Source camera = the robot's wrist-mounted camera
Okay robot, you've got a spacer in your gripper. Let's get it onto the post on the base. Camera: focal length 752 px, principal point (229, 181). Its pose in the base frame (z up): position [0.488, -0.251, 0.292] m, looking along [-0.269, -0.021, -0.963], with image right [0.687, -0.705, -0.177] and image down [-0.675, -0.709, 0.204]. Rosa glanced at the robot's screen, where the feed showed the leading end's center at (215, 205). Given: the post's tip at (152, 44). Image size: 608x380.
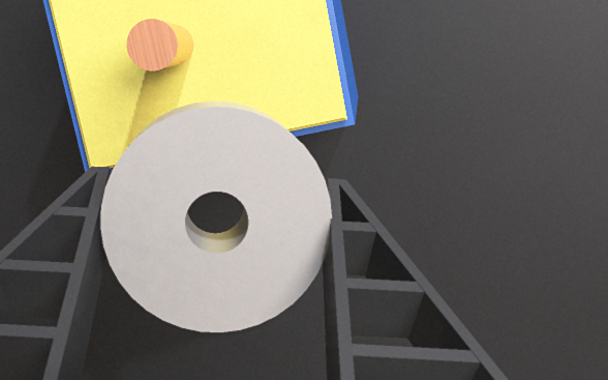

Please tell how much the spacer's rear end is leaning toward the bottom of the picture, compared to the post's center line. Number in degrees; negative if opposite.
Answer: 0
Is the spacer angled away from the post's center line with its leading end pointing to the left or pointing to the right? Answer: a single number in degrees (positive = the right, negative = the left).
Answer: -4
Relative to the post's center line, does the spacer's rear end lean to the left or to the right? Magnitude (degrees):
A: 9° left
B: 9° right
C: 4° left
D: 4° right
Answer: D
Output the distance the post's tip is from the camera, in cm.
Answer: 16.4 cm
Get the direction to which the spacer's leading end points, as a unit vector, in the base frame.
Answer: [-0.17, 0.13, -0.98]
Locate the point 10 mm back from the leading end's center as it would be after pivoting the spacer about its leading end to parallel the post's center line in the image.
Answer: (212, 215)
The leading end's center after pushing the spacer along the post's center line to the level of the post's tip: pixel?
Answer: (217, 197)
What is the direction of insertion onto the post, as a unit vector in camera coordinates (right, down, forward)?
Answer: [0.03, -0.18, 0.98]
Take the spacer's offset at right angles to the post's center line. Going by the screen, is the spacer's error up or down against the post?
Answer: The error is down on the screen.
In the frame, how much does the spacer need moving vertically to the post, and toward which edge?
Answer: 33.1 mm, toward the top edge
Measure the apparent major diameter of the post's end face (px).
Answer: 52
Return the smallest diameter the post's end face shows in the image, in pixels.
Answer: 51
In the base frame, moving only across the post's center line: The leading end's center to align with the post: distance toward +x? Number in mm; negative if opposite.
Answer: 14.1
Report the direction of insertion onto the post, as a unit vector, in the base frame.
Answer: [-0.13, 0.08, -0.99]
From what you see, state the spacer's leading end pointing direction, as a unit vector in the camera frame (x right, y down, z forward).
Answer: [-0.04, -0.18, 0.98]
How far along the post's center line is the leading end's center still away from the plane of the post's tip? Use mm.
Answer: Can't tell exactly when looking along the axis: probably 4 to 21 mm. A side view would help.
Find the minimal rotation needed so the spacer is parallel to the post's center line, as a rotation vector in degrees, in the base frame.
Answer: [-3, -3, 0]
